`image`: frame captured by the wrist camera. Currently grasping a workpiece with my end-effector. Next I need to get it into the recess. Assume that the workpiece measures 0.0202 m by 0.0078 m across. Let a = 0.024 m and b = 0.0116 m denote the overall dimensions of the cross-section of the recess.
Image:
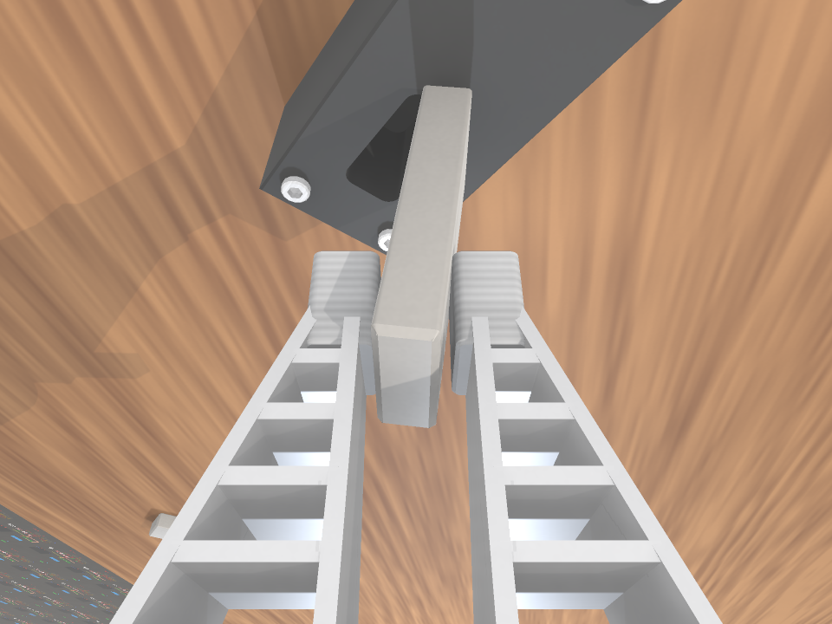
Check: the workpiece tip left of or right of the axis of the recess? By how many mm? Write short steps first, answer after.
Tip at [445, 138], recess at [401, 152]
Gap along the axis ≈ 3.2 mm
Pushed straight in, it lands at [446, 126]
Its miss has a component of 42.0 px right
Scale that way ≈ 5.65 px/mm
Offset = 42.0 / 5.65 = 7.4 mm
Final answer: 7.4 mm right

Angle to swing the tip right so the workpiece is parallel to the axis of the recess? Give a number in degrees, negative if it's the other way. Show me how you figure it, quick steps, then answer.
Tip at [445, 138]
50 mm back along its center line: [406, 378]
If it were straight, that would be at [432, 392]
The difference has a component of 27.0 px left
At about 8.19 px/mm, that's 27.0 / 8.19 = 3.3 mm
Its tail end leans asin(3.3 / 50) = 4° that way, so its tip points right
Final answer: -4

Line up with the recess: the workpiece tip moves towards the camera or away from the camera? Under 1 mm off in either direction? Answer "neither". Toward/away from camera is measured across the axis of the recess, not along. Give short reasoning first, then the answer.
Tip at [445, 138], recess at [401, 152]
Gap along the axis ≈ 3.2 mm
Pushed straight in, it lands at [446, 126]
Its miss has a component of 29.7 px towards the camera
Scale that way ≈ 4.63 px/mm
Offset = 29.7 / 4.63 = 6.4 mm
Final answer: away

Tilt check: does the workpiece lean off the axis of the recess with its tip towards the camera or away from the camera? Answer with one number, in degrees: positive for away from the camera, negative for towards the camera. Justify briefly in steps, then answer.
If it were straight, the workpiece would be seen about 37° from end-on
It's seen about 35° from end-on
Its tail end leans 37 - 35 = 2° towards the camera, so its tip points away from the camera
Final answer: +2

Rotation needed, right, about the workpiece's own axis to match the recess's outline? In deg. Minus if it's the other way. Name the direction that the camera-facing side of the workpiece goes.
+36

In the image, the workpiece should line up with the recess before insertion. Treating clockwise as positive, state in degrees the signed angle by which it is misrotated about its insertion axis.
-36°
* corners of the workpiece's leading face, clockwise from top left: [428, 86], [467, 89], [460, 183], [426, 180]
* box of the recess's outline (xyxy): [340, 88, 469, 205]
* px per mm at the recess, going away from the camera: 4.4
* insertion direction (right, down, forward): [0.06, -0.79, 0.61]
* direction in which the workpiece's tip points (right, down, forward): [0.12, -0.75, 0.65]
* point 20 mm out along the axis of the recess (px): [392, 231]
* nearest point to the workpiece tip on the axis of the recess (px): [400, 163]
